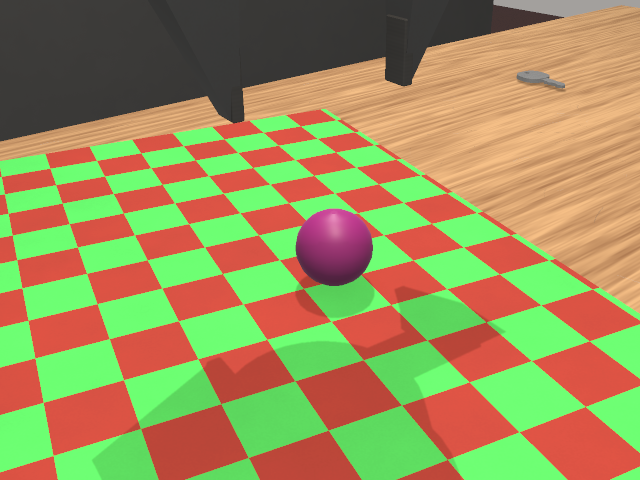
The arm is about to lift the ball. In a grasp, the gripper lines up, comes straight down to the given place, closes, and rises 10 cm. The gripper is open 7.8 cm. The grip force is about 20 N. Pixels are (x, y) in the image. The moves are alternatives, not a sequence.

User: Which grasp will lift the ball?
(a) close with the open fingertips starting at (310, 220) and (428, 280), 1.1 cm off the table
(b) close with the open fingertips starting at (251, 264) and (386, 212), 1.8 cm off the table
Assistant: (b)

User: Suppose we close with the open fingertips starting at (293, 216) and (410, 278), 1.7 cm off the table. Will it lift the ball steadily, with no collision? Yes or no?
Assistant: Yes

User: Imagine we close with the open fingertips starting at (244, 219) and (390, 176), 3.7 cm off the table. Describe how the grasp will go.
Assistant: The fingers miss it, and close on air.

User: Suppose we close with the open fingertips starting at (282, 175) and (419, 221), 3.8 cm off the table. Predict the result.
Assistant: The fingers miss it, and close on air.

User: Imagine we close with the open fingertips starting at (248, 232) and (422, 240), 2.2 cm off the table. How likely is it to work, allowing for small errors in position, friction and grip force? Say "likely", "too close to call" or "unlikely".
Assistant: too close to call

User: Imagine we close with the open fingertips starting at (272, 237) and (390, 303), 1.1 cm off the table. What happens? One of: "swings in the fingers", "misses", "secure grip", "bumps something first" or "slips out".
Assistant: secure grip

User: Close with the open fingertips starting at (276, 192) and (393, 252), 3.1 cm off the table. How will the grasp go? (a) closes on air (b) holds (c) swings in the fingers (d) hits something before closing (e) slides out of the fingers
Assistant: e

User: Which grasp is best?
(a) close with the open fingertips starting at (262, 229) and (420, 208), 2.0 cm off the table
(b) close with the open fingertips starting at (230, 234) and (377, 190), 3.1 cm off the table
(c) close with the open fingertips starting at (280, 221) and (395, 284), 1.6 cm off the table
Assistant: (c)
